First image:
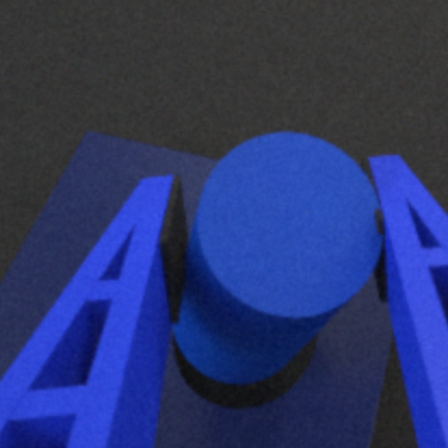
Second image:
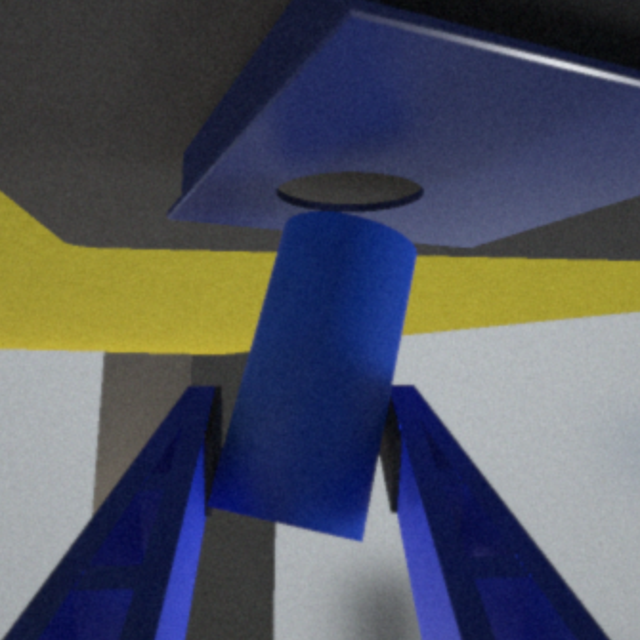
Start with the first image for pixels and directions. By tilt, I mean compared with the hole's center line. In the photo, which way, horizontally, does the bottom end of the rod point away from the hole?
Left
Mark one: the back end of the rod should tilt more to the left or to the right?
left
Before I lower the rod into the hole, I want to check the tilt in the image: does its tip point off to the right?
No
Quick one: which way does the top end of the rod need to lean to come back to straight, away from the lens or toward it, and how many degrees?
Away from the lens, 12°
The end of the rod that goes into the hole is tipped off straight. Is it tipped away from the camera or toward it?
away
